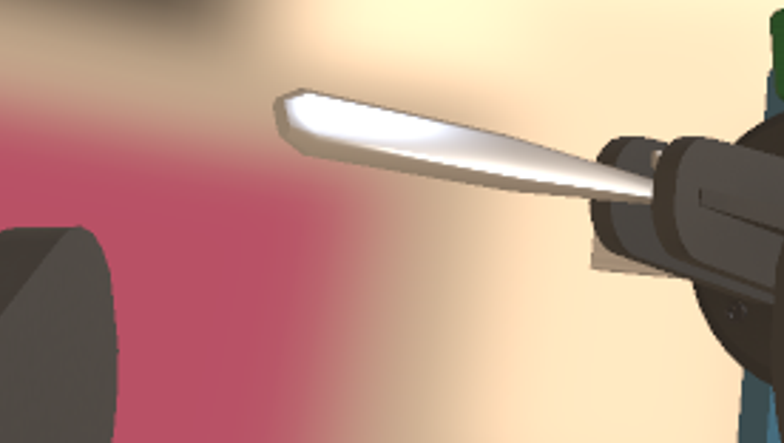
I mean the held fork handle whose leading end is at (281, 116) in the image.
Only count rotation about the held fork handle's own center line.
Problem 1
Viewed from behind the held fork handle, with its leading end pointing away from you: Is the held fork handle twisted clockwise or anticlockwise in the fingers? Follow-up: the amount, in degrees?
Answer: clockwise, 28°

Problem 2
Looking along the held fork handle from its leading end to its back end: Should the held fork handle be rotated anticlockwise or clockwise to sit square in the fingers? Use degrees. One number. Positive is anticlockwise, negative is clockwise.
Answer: -28

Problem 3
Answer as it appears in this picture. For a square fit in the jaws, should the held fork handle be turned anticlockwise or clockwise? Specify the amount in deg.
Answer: clockwise, 28°

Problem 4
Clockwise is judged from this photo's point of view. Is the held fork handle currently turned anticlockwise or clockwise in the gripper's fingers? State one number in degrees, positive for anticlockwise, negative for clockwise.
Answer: 28

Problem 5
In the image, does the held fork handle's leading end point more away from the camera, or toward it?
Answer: toward
